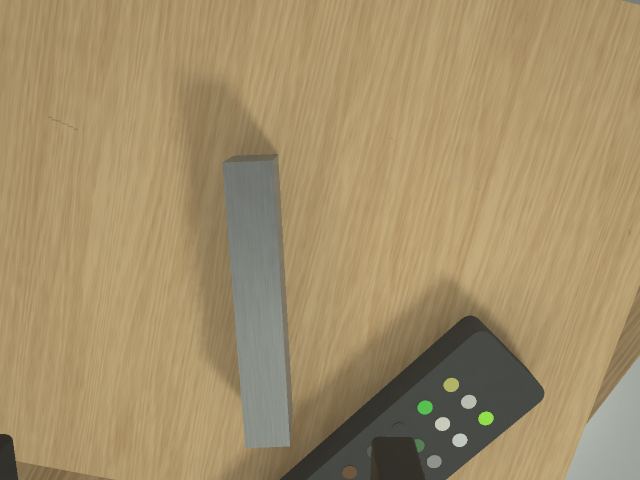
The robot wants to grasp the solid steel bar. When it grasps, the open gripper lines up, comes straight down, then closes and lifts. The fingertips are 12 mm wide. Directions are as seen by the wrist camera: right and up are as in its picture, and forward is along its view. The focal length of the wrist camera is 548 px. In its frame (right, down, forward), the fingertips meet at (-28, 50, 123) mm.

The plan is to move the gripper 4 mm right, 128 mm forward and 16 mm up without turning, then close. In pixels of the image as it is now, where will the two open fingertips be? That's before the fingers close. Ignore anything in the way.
(180, 313) and (353, 314)

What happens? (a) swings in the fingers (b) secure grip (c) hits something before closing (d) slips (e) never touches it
b

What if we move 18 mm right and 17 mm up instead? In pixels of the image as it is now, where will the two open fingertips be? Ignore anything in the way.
(98, 385) and (451, 388)
